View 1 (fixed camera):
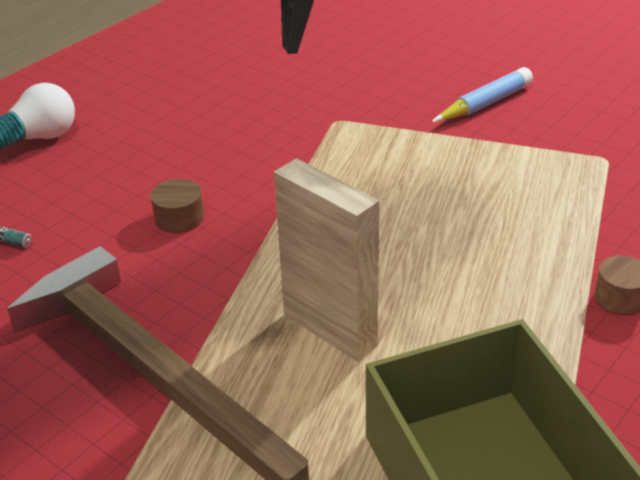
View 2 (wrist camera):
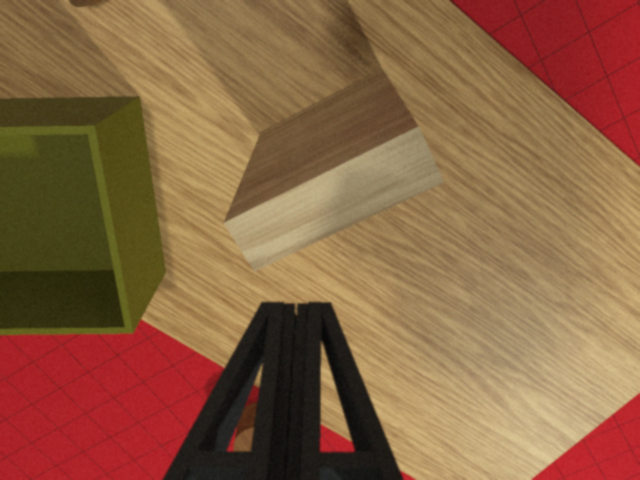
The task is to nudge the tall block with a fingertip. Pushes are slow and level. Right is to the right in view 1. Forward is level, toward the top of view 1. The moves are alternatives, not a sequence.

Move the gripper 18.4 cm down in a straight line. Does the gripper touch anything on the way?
Yes

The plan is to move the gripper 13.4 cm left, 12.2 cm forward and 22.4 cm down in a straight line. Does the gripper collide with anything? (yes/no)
yes

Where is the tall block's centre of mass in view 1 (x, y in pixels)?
(327, 262)

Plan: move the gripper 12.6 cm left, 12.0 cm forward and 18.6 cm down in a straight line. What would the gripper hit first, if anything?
Nothing

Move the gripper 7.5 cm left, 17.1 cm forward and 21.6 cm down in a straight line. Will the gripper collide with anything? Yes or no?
Yes
